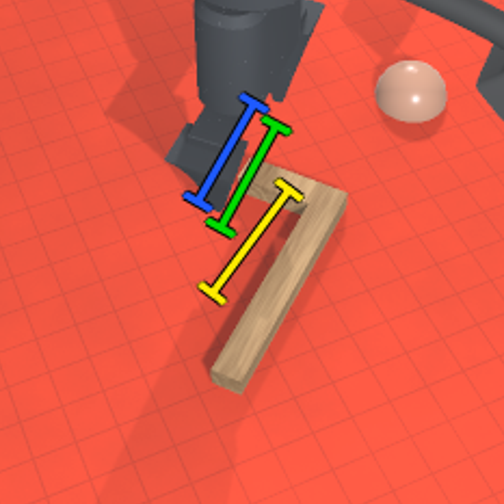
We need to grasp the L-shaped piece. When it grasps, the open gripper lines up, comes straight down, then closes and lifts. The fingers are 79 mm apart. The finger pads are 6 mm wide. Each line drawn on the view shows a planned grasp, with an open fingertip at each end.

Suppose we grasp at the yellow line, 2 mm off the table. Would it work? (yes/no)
no
